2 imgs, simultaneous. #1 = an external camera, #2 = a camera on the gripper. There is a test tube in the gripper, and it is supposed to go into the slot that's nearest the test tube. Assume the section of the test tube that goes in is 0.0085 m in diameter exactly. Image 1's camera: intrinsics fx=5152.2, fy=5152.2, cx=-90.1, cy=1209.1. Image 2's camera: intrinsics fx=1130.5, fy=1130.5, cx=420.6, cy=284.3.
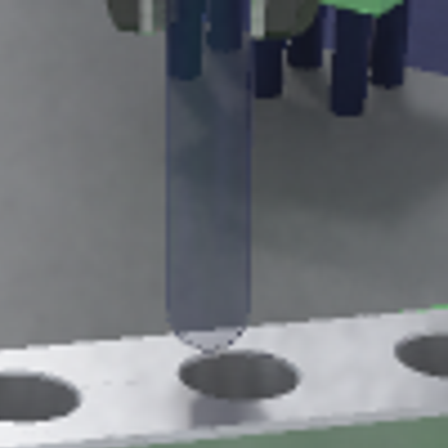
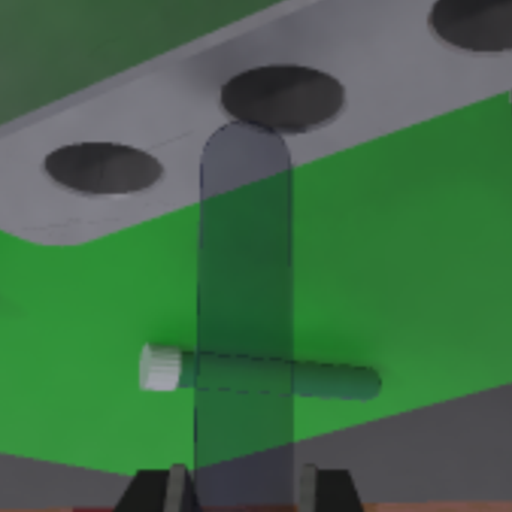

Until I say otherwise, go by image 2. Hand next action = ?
Swing the test tube's back end 5° toward the viewer, pivoting on its leading end. Move the test tube 3.5 mm to the right. Then guide it straight in.
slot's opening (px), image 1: (239, 374)
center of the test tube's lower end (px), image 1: (208, 345)
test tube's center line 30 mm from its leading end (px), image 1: (209, 70)
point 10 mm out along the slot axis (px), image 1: (245, 282)
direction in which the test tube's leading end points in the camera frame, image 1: [0.03, 0.80, 0.61]
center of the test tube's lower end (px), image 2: (247, 125)
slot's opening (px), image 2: (283, 101)
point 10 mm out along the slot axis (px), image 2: (286, 194)
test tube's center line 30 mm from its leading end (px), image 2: (243, 438)
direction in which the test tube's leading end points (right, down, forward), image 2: [-0.04, -0.95, 0.30]
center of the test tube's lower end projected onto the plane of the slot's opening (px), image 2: (246, 101)
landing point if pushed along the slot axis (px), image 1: (207, 369)

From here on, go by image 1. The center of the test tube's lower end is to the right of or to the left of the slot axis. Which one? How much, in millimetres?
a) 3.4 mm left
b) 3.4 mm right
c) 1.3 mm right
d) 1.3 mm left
a

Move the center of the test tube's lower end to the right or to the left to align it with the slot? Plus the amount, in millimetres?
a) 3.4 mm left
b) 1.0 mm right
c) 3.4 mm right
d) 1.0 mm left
c
